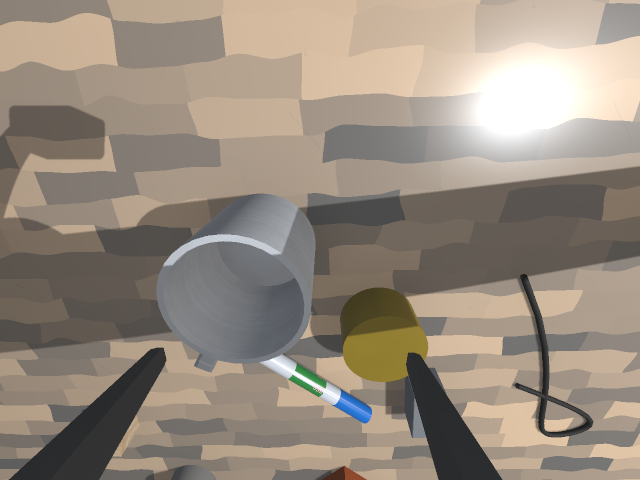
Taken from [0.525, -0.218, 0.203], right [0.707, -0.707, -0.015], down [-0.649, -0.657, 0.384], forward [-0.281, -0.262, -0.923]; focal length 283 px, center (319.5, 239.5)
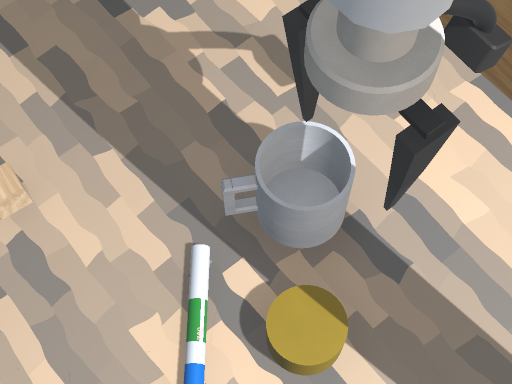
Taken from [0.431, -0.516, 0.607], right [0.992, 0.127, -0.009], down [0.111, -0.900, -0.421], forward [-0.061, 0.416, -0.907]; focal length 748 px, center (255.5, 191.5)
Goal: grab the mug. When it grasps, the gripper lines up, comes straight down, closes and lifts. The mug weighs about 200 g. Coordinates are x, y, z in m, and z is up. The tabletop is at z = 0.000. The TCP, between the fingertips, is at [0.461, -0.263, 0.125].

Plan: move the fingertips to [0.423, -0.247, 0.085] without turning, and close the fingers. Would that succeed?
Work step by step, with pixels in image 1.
Open fingertips: [138, 317] and [308, 320]
Their height above the table: 0.085 m
Way in: clear.
Between the pads: nothing. They close 0.004 m short of it.
Answer: No

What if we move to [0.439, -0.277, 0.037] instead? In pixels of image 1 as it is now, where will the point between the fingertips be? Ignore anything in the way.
[294, 286]
